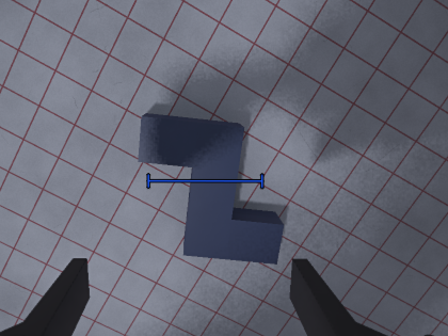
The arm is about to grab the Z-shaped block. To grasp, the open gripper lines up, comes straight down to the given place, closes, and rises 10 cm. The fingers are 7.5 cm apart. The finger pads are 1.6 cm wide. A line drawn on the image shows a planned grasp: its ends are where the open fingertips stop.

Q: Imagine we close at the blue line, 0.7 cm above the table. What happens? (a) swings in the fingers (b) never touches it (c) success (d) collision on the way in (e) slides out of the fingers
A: c
